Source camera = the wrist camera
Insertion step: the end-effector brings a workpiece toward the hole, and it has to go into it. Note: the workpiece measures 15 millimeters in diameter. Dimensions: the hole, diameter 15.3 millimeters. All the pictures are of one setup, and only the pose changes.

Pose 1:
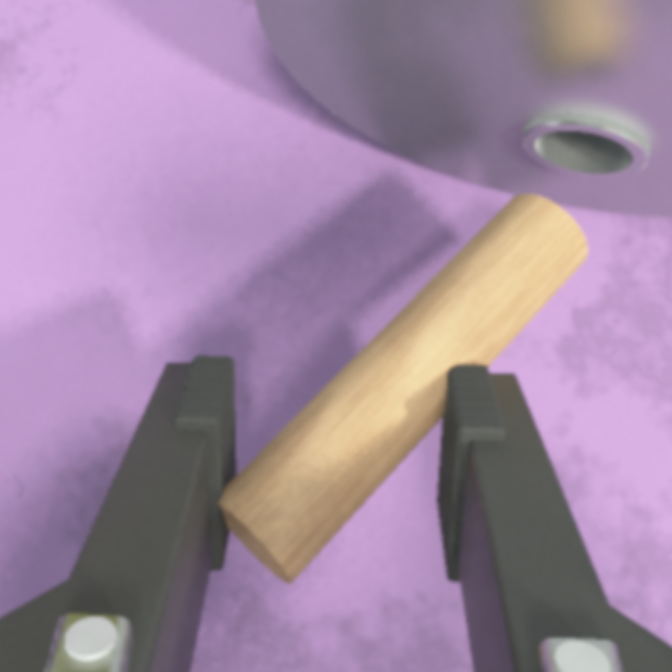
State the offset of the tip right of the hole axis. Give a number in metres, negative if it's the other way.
-0.003
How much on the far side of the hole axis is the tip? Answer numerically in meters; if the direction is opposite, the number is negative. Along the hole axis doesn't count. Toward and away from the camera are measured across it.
0.003

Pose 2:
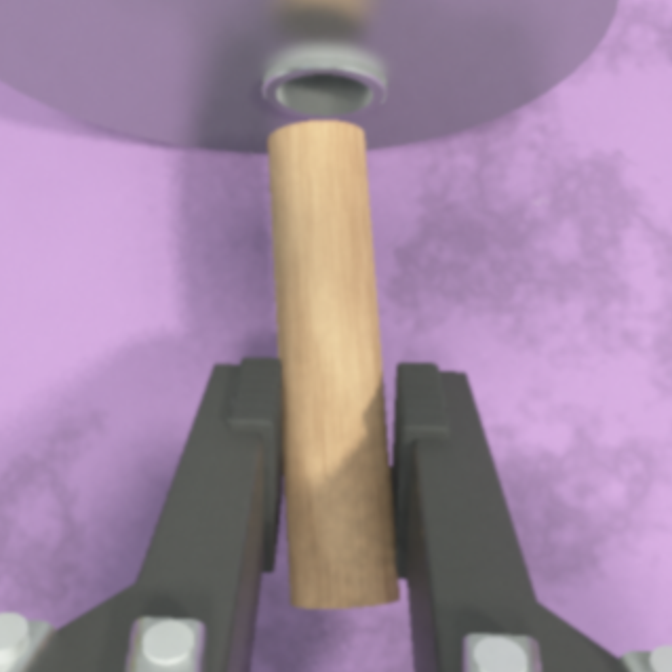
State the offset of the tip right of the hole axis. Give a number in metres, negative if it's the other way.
-0.001
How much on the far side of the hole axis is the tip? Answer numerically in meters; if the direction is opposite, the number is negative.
-0.002

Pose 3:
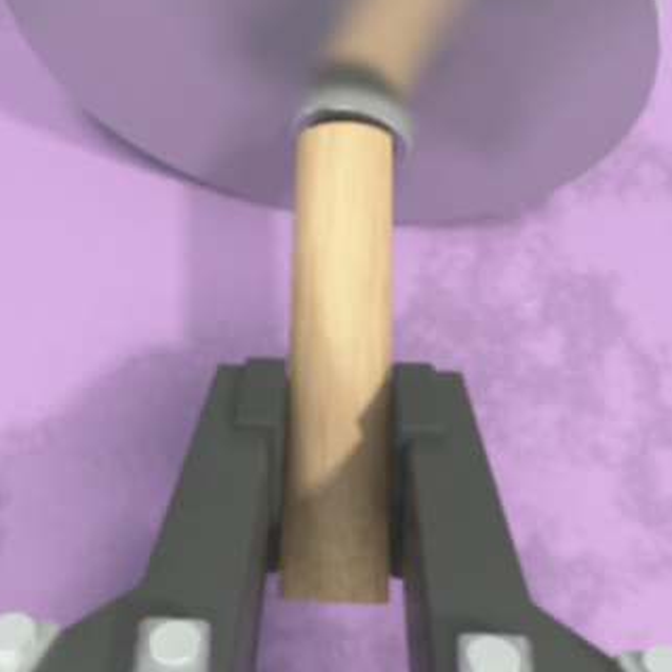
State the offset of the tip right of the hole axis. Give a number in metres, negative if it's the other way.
-0.001
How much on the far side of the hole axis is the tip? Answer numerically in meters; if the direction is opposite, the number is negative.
-0.005

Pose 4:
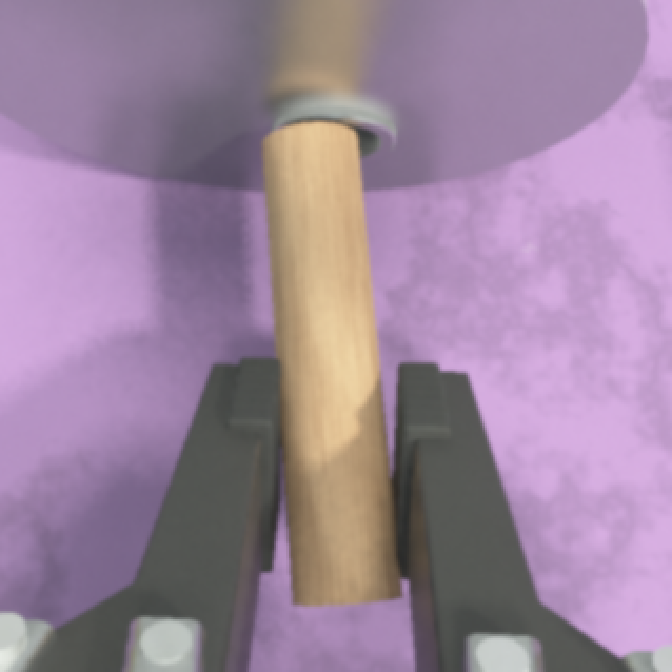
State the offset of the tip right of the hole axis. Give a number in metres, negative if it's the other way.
-0.004
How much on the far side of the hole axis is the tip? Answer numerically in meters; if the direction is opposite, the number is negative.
-0.002

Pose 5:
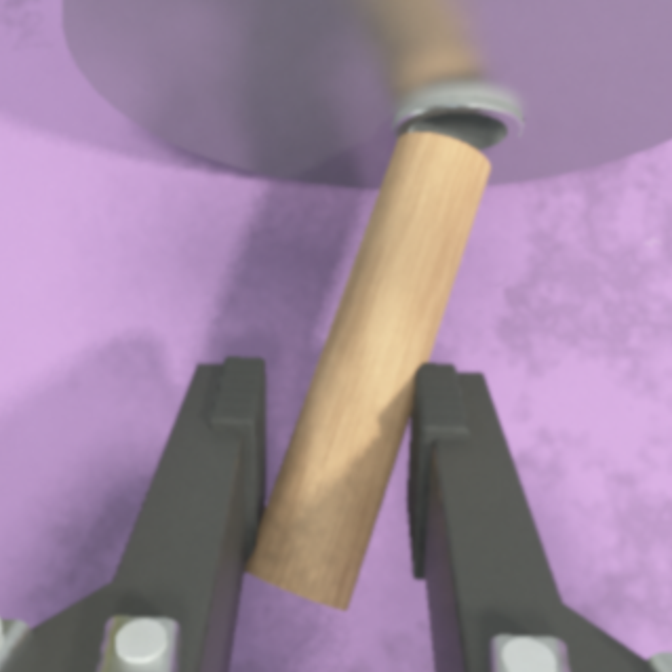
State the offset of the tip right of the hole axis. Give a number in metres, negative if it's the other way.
-0.002
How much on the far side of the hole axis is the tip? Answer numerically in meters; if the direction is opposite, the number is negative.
0.001
